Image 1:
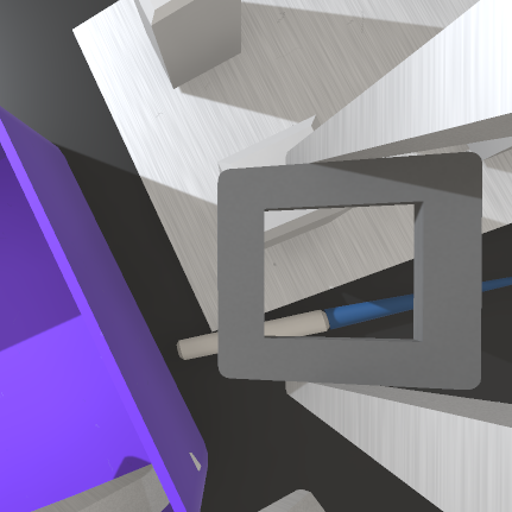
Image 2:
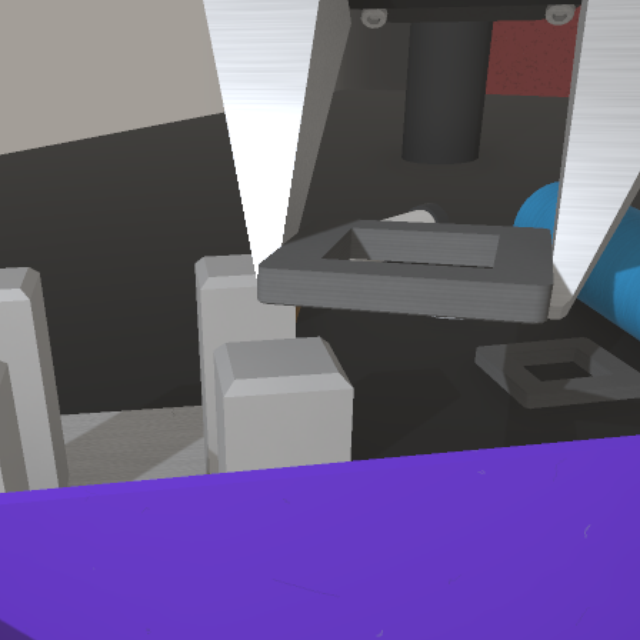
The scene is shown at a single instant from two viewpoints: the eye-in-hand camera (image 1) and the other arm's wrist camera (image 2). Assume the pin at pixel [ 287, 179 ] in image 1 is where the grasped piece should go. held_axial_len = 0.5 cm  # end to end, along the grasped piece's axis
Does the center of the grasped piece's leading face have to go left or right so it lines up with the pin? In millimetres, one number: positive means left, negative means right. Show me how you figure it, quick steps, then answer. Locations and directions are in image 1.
Bottom at (334, 272), pin at (287, 179)
Gap along the axis ≈ 12.0 mm
Pushed straight on, it lands at (326, 273)
Its miss has a component of 40.7 px right
Scale that way ≈ 5.56 px/mm
Offset = 40.7 / 5.56 = 7.3 mm
Answer: +7.3

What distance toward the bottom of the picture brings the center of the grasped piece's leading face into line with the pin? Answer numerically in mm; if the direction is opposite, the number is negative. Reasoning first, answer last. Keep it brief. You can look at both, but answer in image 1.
Bottom at (334, 272), pin at (287, 179)
Gap along the axis ≈ 12.0 mm
Pushed straight on, it lands at (326, 273)
Its miss has a component of 94.9 px toward the bottom of the picture
Scale that way ≈ 4.8 px/mm
Offset = 94.9 / 4.8 = 19.8 mm
Answer: -19.8

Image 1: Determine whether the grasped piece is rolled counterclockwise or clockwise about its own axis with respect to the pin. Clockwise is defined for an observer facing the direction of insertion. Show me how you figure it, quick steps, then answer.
Across its bottom, its midline runs from (334, 379) to (334, 165)
Matched to the pin, that would run from (384, 372) to (286, 177)
So it's rolled about 23° clockwise
Answer: Clockwise

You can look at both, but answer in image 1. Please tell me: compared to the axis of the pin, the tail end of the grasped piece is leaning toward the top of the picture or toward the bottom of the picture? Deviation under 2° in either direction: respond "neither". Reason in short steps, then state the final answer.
Bottom at (334, 272)
10 mm back along its center line: (346, 272)
If it were straight, that would be at (342, 272)
The difference has a component of 0.3 px toward the bottom of the picture
At about 5.75 px/mm, that's 0.3 / 5.75 = 0.1 mm
Its tail end leans asin(0.1 / 10) = 1° that way, so its bottom points toward the top of the picture
Answer: neither
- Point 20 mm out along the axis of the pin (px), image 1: (294, 163)
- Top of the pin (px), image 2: (279, 357)
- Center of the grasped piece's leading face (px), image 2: (412, 279)
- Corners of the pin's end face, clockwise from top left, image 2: (225, 342), (319, 336), (338, 372), (234, 379)
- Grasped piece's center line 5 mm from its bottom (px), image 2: (415, 247)
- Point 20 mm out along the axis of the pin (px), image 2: (279, 234)
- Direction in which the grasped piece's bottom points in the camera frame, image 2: [0.01, 0.89, 0.46]
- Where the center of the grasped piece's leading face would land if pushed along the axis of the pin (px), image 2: (406, 351)
